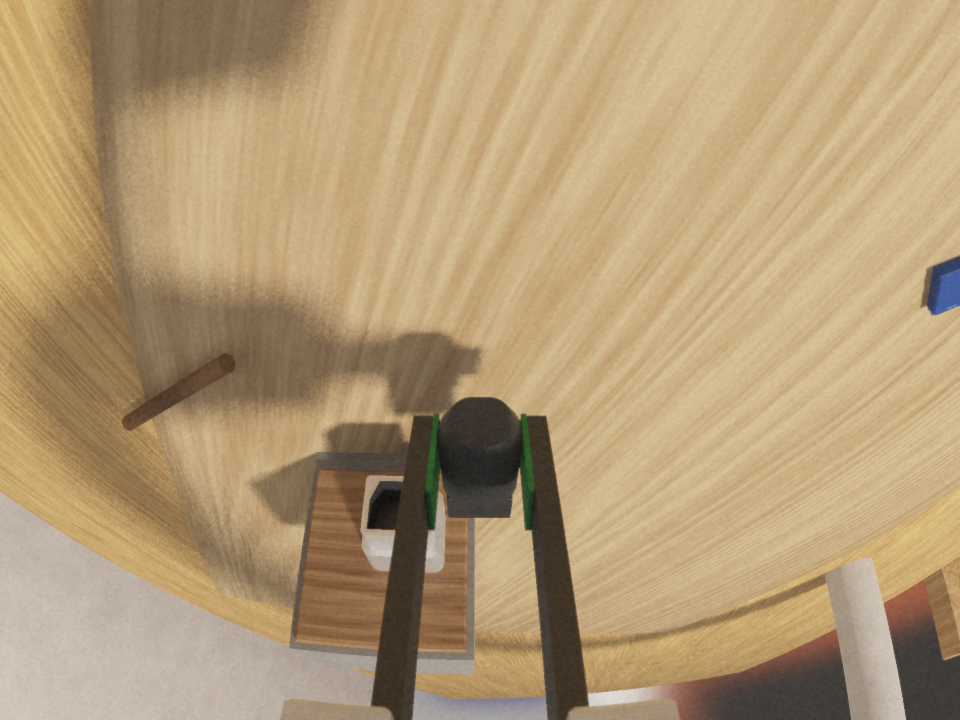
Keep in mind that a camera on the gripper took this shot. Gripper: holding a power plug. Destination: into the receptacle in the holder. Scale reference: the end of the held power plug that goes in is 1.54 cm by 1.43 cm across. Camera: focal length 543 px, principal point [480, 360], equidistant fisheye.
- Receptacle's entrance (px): [397, 505]
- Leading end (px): [479, 492]
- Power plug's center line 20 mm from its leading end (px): [479, 454]
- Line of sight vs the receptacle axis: 25 degrees
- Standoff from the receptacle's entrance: 11 mm
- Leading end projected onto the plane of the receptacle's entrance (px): [479, 509]
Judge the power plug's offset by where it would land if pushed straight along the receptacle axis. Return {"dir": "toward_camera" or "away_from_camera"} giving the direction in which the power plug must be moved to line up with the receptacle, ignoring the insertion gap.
{"dir": "away_from_camera"}
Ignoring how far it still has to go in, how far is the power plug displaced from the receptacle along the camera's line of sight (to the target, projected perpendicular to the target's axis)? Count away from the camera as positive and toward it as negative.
-5 mm
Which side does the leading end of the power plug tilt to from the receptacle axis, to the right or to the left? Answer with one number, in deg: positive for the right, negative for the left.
0
